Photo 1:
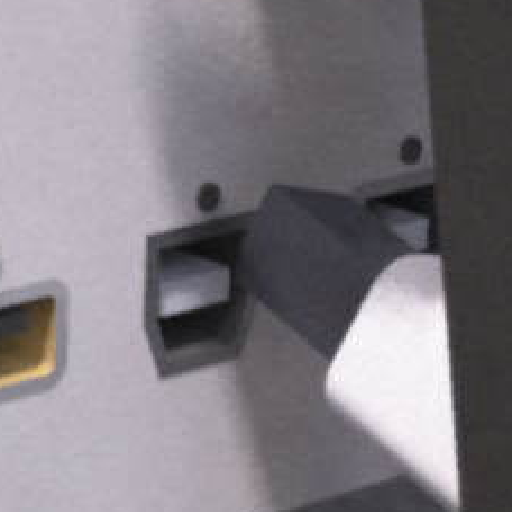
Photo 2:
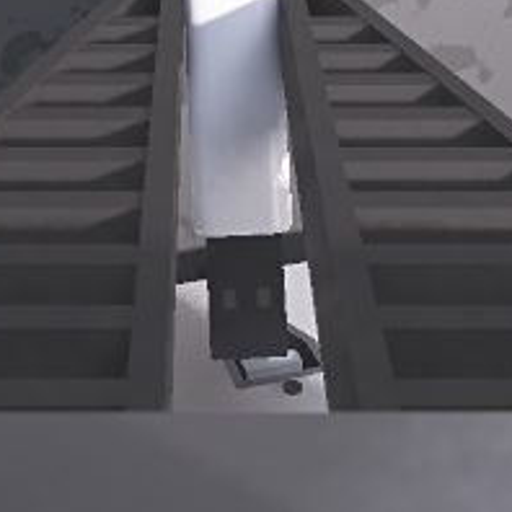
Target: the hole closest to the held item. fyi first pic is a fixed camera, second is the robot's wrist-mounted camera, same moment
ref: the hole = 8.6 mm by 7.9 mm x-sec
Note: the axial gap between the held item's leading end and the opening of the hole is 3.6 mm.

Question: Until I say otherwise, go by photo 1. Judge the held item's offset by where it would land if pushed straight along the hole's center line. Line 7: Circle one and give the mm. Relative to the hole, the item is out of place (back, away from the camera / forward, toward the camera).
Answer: Back, away from the camera, 1.9 mm
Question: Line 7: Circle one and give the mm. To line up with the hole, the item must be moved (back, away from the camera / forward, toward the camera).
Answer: Forward, toward the camera, 1.9 mm
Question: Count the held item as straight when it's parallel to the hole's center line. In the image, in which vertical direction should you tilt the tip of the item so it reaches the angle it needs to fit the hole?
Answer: Down
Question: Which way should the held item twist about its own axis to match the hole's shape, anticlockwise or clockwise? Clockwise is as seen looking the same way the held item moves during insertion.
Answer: anticlockwise
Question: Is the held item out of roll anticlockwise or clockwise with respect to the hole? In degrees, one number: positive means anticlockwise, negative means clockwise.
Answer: -16
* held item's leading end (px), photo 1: (284, 234)
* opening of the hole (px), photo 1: (202, 294)
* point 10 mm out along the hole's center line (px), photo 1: (310, 332)
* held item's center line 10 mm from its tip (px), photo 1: (380, 314)
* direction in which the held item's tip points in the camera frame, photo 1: [-0.59, -0.47, 0.65]
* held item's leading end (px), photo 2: (249, 350)
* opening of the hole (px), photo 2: (271, 353)
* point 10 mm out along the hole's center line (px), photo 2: (268, 264)
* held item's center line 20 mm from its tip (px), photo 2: (238, 147)
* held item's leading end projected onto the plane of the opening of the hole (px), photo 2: (250, 383)
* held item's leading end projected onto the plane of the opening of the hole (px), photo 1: (246, 222)
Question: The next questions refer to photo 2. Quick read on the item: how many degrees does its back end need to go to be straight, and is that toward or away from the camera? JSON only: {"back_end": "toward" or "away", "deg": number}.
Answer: {"back_end": "toward", "deg": 18}
